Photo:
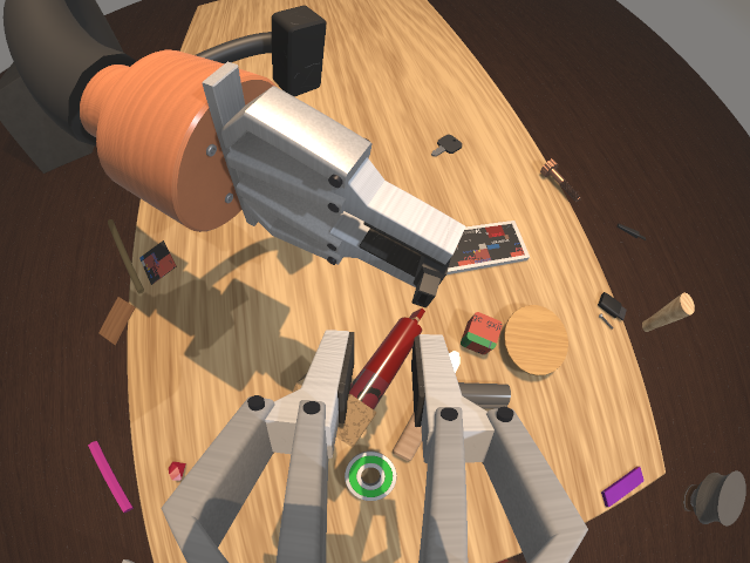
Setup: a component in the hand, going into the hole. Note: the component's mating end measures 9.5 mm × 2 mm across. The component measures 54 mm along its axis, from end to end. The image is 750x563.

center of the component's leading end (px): [419, 311]
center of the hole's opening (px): [422, 300]
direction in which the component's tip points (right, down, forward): [0.55, -0.74, 0.37]
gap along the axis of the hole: 3.2 mm
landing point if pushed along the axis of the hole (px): [421, 303]
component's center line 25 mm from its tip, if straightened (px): [399, 375]
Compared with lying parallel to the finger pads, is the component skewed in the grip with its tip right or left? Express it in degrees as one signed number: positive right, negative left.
31
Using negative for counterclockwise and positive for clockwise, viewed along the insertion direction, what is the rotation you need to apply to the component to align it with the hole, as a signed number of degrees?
-12°
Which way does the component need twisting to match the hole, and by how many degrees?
Counterclockwise, 12°
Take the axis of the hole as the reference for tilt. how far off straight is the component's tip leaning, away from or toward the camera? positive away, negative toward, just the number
+3°
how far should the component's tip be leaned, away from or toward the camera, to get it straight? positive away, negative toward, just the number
-3°
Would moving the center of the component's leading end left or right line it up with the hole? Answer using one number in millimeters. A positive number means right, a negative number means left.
0.1
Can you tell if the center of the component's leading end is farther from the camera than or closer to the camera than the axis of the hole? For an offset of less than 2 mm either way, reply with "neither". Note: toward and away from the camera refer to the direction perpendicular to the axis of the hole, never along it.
farther
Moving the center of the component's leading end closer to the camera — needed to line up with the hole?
yes
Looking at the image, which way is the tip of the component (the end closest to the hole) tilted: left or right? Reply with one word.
right
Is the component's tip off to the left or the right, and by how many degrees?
The right, 16°
